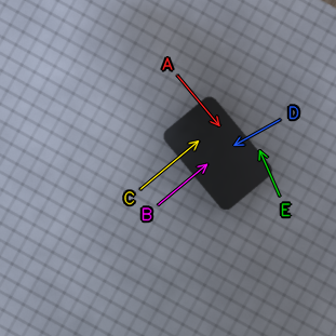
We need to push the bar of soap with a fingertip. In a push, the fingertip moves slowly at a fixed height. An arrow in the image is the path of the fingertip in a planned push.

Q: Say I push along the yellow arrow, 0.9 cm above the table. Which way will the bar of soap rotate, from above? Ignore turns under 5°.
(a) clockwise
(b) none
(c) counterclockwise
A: a
